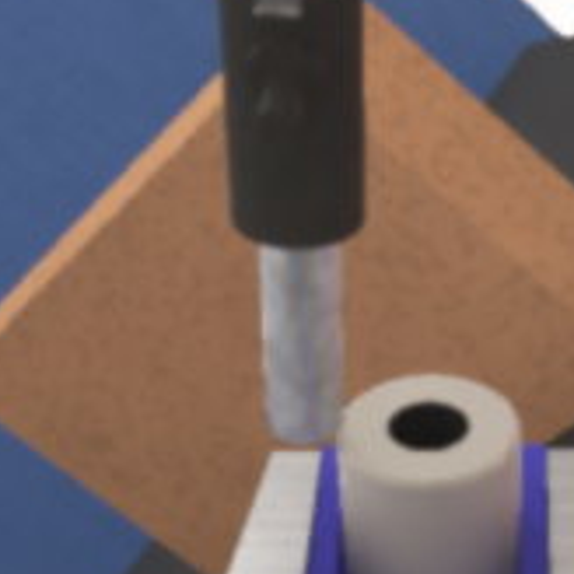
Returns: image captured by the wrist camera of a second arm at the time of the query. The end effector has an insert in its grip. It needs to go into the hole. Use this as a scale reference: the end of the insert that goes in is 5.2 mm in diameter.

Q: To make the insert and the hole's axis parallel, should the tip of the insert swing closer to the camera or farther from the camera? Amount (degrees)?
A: 2° farther

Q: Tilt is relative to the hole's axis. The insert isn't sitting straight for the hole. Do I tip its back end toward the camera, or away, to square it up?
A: Toward

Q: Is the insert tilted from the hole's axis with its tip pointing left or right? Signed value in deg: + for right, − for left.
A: -2

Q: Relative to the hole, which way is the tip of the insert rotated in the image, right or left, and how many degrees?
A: Left, 2 degrees
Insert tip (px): (306, 423)
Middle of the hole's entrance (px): (428, 426)
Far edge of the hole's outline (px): (425, 401)
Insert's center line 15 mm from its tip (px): (299, 231)
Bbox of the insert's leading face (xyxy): [267, 401, 344, 445]
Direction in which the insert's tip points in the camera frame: [-0.04, 0.76, 0.65]
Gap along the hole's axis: 0.8 mm
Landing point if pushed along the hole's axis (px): (306, 432)
